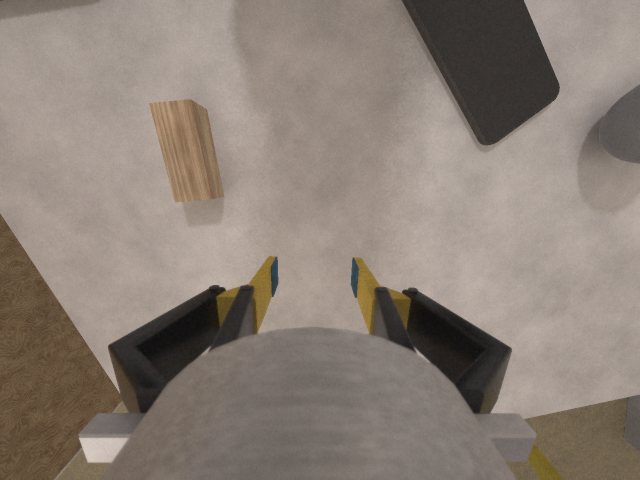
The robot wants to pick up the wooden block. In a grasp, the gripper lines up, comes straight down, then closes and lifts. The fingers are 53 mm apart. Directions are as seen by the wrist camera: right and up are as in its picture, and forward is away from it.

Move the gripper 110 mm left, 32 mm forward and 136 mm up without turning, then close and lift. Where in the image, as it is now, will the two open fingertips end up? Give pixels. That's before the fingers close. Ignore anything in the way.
[157, 106] and [219, 108]

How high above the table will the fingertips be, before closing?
3 mm

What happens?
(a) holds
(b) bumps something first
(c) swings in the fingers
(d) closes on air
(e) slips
a

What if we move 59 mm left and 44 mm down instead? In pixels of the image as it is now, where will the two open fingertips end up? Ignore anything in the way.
[196, 330] and [270, 331]

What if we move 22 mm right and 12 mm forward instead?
[309, 268] and [378, 269]

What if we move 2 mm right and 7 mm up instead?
[281, 261] and [354, 262]

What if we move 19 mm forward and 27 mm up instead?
[282, 233] and [348, 235]

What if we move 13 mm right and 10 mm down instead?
[295, 284] and [368, 285]

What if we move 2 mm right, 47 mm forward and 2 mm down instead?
[289, 266] and [346, 266]

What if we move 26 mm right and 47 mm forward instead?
[315, 263] and [372, 264]

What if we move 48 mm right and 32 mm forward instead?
[340, 265] and [402, 266]
